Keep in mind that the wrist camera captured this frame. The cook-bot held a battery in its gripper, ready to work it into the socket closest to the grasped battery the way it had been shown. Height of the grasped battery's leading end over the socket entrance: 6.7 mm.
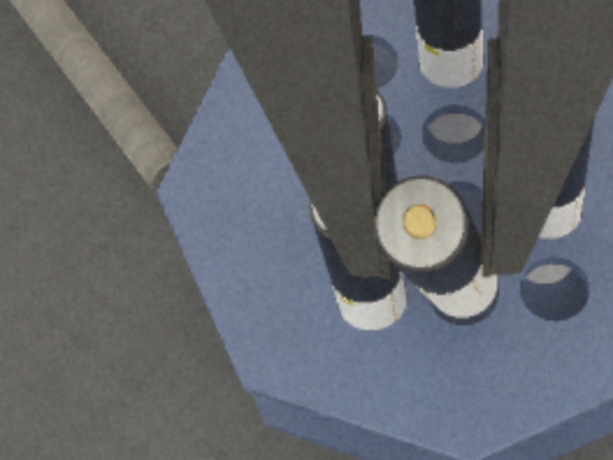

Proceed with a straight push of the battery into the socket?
No. Swing the battery's top 5.4° to the right and 18.0° further from the camera, pivoting on its leading end. Move the battery 1 mm further from the camera. Then push it straight in.
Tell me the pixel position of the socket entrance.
(463, 293)
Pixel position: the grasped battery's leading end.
(462, 282)
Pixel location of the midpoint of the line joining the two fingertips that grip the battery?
(436, 263)
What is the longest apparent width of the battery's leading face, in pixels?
68
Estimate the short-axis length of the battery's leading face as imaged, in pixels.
67
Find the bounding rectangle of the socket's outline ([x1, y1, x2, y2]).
[428, 261, 498, 325]
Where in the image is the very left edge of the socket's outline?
(428, 295)
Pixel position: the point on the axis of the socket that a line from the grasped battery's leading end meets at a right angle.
(462, 273)
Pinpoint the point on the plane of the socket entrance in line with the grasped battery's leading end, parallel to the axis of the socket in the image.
(463, 301)
